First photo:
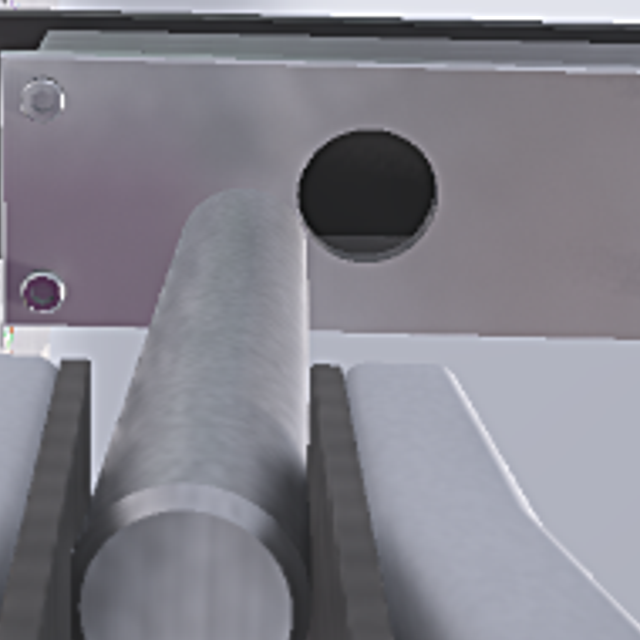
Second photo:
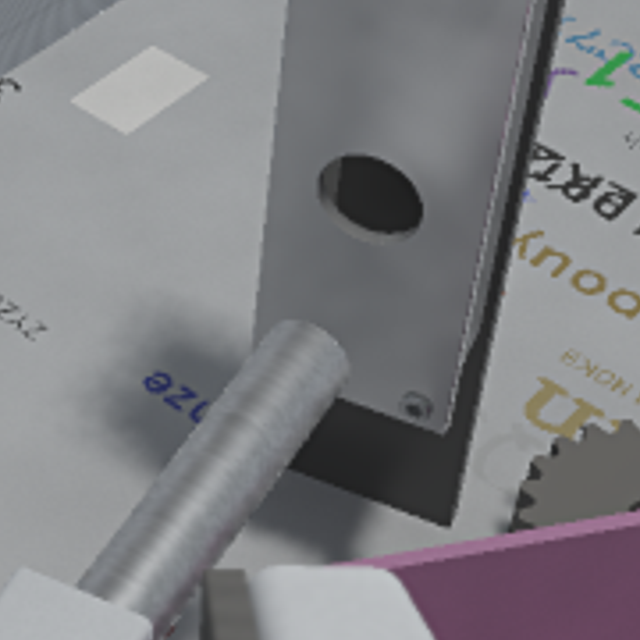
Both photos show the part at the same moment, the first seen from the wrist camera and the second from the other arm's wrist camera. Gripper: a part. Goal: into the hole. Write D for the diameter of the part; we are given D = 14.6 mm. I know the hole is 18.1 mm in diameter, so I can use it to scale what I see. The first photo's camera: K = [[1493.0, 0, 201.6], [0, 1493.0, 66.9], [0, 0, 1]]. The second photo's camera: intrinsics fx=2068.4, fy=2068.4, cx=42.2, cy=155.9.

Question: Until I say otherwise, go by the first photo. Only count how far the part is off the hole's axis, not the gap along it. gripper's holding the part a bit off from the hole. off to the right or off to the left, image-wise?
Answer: to the left

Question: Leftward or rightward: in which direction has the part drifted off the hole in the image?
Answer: Leftward

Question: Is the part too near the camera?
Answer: Yes

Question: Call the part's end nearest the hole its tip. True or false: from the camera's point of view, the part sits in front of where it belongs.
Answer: True

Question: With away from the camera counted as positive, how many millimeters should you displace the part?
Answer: 4 mm

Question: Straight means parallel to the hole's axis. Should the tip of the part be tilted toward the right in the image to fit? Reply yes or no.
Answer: no

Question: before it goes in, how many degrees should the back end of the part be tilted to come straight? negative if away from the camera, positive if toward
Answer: -7.0°

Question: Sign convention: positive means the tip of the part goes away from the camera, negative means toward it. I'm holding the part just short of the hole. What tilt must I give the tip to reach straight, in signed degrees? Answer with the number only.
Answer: -7.0

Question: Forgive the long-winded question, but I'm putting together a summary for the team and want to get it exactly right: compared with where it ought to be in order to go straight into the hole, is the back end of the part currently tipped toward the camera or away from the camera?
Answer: Toward
